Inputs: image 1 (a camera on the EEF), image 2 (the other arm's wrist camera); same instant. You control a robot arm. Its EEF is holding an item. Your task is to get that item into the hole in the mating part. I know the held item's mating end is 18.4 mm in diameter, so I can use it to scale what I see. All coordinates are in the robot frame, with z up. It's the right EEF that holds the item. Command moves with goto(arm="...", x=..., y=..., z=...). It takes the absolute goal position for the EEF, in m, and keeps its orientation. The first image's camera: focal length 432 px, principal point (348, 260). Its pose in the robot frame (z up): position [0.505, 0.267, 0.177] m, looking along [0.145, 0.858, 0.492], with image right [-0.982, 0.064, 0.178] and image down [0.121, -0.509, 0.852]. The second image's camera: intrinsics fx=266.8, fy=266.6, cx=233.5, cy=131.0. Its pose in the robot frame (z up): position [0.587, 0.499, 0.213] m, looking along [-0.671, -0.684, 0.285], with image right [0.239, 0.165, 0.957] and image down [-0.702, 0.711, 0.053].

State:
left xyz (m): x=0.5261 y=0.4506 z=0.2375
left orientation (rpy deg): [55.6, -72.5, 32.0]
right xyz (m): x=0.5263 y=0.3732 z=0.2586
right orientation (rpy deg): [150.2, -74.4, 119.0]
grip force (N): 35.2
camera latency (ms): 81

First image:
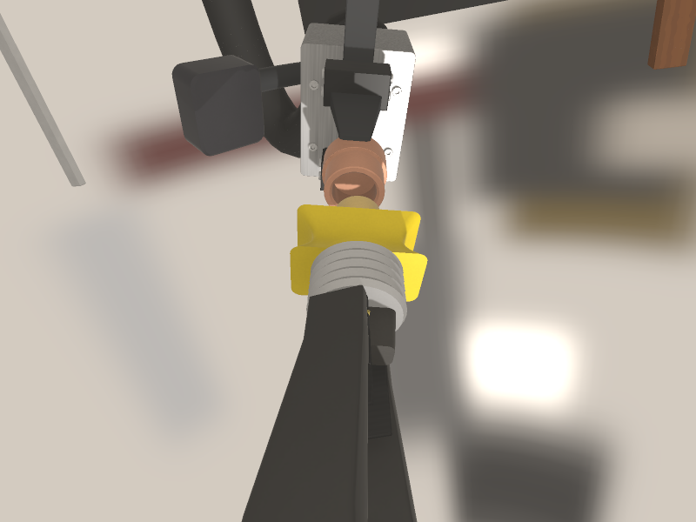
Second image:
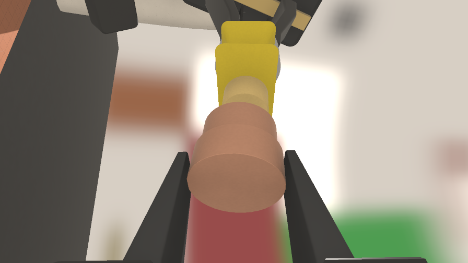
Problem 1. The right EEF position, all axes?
x=0.5263 y=0.3732 z=0.2586
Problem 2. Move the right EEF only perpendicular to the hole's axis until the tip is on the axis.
goto(arm="right", x=0.5273, y=0.3728, z=0.2571)
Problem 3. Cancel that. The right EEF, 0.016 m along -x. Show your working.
Now at x=0.5263 y=0.3732 z=0.2586
Move by x=-0.0160 y=0.0000 z=0.0000
x: 0.5263 - 0.0160 = 0.5103
y: 0.3732 + 0.0000 = 0.3732
z: 0.2586 + 0.0000 = 0.2586
Answer: goto(arm="right", x=0.5103, y=0.3732, z=0.2586)
